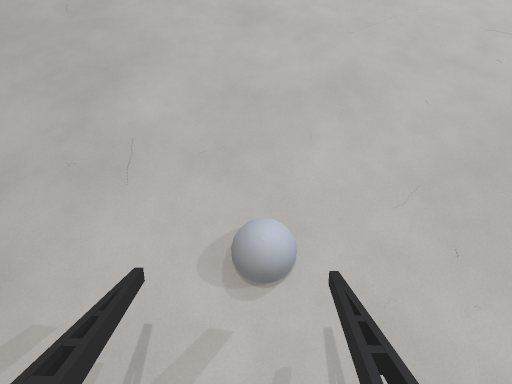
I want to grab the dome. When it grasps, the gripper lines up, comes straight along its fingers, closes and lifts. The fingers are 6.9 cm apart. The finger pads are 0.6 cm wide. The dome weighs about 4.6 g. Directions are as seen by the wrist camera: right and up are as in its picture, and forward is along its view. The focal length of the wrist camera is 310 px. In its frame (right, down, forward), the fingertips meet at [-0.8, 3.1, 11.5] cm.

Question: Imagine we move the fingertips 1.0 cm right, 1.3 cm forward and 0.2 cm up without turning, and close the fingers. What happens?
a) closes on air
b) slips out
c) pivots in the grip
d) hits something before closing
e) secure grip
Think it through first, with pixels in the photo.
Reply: Open fingertips: [179, 262] and [346, 264]
Their height above the table: 1.5 cm
Way in: clear.
Between the pads: nothing. They close 0.3 cm short of it.
Answer: a

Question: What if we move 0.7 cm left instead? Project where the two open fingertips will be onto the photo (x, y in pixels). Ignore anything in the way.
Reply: [126, 274] and [310, 277]
